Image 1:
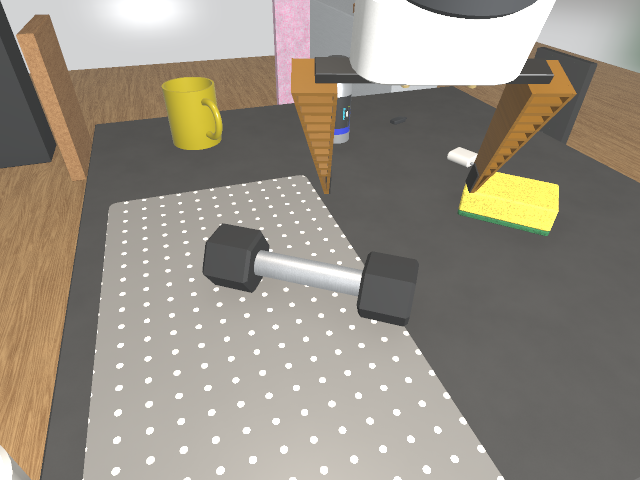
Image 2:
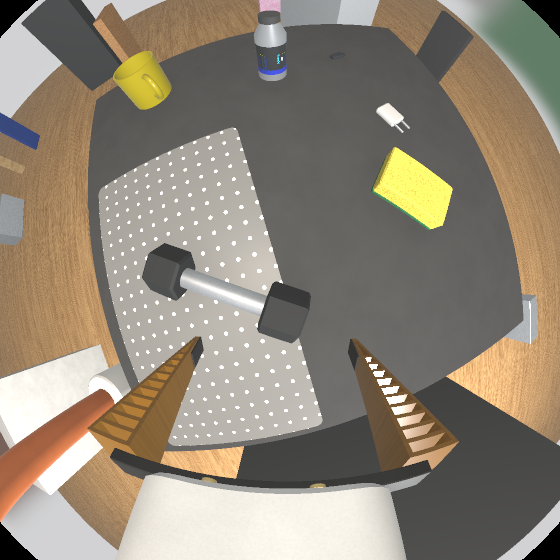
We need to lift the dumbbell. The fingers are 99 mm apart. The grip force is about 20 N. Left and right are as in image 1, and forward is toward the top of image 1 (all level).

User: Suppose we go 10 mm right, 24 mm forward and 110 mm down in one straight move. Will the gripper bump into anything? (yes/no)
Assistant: yes
